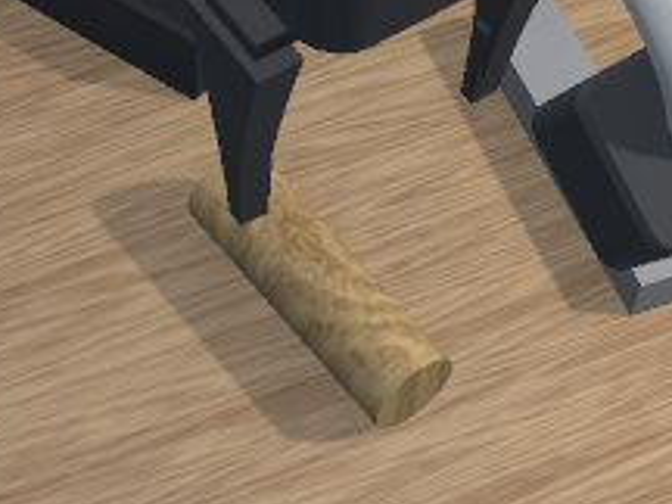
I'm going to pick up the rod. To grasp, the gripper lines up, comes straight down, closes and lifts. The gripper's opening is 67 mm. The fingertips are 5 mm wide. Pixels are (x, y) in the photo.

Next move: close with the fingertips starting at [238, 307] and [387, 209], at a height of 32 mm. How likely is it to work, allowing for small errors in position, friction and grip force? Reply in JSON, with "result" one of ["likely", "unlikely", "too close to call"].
{"result": "unlikely"}
